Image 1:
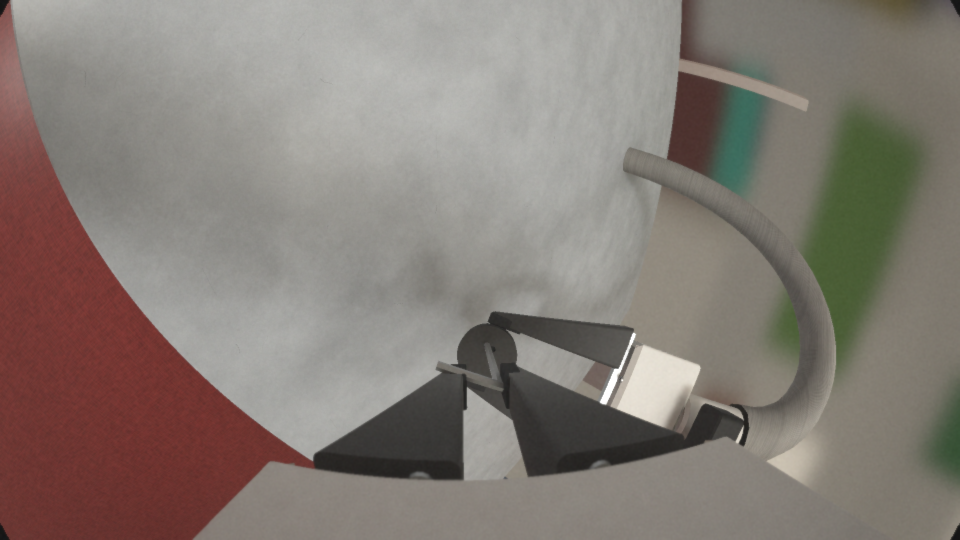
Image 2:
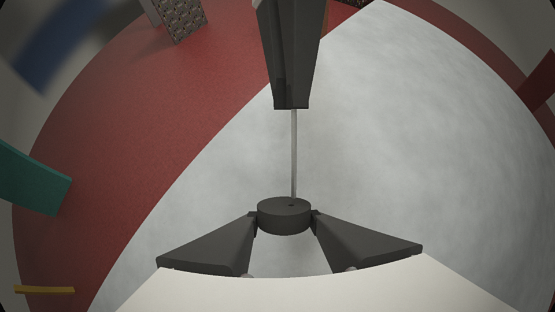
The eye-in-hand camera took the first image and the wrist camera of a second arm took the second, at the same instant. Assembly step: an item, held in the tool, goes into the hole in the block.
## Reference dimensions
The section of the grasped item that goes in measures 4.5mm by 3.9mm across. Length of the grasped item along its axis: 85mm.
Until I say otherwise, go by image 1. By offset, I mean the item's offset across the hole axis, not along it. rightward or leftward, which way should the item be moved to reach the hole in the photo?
rightward
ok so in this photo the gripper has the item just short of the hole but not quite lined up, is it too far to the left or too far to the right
too far to the left
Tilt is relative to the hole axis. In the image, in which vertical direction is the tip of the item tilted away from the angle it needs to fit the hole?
Up
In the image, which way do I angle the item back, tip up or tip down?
Tip down
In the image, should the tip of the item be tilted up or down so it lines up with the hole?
down
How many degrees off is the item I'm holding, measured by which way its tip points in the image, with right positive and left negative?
-5.8°
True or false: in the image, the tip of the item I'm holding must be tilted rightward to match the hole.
True
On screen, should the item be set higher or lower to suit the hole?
lower
